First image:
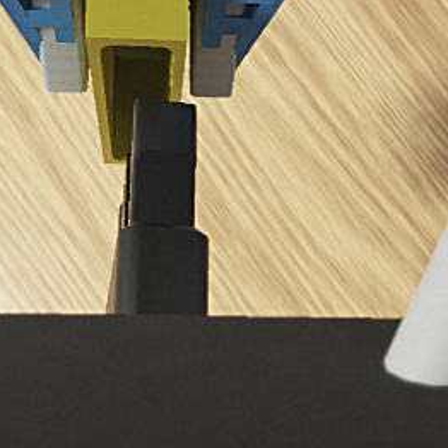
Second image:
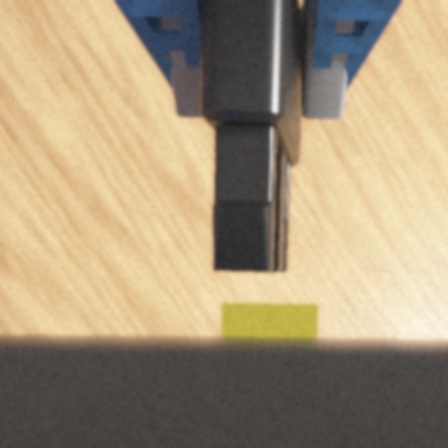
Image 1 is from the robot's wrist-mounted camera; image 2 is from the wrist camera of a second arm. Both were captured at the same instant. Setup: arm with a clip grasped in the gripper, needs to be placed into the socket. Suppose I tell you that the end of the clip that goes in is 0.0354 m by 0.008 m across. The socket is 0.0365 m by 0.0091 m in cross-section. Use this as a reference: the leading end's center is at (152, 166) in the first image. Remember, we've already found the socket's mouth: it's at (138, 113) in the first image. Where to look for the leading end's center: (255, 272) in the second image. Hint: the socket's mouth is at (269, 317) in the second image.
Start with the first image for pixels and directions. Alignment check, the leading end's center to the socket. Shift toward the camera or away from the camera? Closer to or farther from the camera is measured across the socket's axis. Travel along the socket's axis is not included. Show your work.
The first image: leading end at (152, 166), socket at (138, 113)
The second image: leading end at (255, 272), socket at (269, 317)
Let g be the gap along the axis, d the offset away from the first image's camera, and s the offset to the right in the first image
s ≈ 2.3 mm
In the first image it looks 7.3 mm out along the axis: 0.9 g + 0.43 d = 7.3
In the second image it looks 7.1 mm out along the axis: 1.0 g - 0.09 d = 7.1
Solving: g = 7.3 mm, d = 1.8 mm
Answer: toward

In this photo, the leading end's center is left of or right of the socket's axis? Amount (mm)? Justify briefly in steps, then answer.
Leading end at (152, 166), socket at (138, 113)
Gap along the axis ≈ 7.3 mm
Pushed straight in, it lands at (153, 119)
Its miss has a component of 15.5 px right
Scale that way ≈ 6.77 px/mm
Offset = 15.5 / 6.77 = 2.3 mm
Answer: right, 2.3 mm

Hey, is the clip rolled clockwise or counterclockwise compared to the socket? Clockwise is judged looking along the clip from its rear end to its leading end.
clockwise

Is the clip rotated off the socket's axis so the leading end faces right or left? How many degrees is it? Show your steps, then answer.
Leading end at (152, 166)
20 mm back along its center line: (147, 291)
If it were straight, that would be at (150, 298)
The difference has a component of 2.6 px left
At about 7.01 px/mm, that's 2.6 / 7.01 = 0.4 mm
Its rear end leans asin(0.4 / 20) = 1° that way, so its leading end points right
Answer: right, 1°

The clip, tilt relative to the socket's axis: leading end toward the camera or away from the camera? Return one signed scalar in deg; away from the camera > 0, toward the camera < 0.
9

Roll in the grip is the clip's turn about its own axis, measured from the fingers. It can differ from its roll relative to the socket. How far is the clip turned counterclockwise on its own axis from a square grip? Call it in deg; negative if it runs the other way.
-6
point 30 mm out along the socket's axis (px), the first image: (133, 314)
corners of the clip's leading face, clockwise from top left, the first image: (135, 97), (197, 104), (165, 217), (118, 213)
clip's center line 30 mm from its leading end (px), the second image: (260, 70)
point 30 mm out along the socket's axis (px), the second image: (271, 125)
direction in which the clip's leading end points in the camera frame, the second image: [-0.03, 0.98, 0.18]
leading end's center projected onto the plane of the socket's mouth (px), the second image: (255, 318)
